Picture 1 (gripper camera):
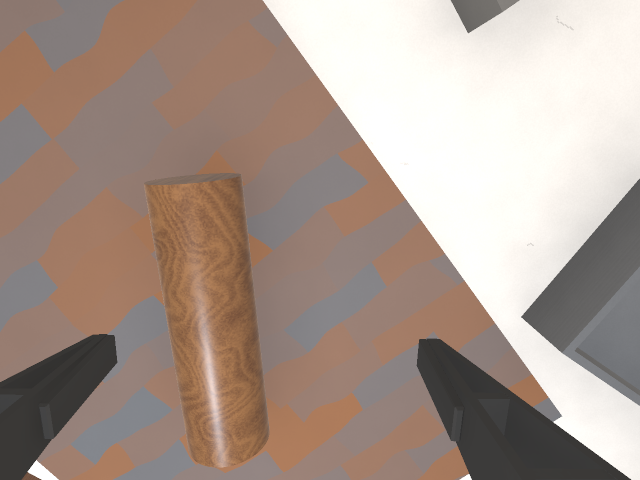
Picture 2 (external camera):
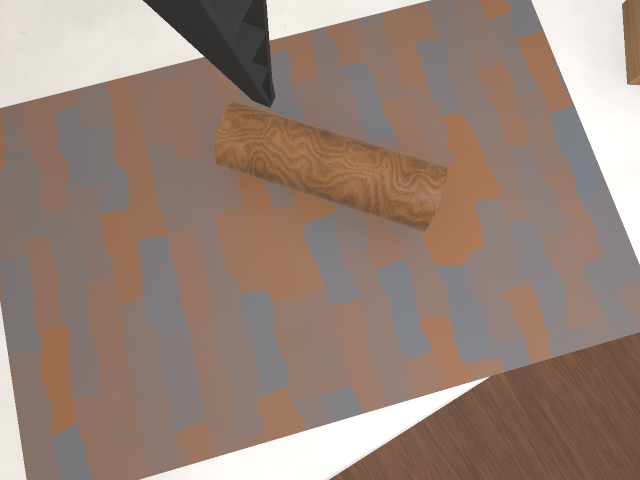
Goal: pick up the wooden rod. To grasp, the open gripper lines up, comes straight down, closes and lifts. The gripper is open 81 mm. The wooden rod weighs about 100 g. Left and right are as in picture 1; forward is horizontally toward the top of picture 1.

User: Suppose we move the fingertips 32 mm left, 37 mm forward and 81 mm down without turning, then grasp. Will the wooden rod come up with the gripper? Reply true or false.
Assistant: true

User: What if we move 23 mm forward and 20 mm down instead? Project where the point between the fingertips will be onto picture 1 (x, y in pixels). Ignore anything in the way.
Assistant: (272, 247)

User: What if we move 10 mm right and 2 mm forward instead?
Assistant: (304, 341)

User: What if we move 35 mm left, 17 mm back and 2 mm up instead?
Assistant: (143, 411)

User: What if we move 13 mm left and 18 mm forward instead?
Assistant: (214, 287)

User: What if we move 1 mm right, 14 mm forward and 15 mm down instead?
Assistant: (274, 282)

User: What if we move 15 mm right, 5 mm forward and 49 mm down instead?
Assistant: (321, 274)

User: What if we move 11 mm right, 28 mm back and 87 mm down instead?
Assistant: (309, 312)
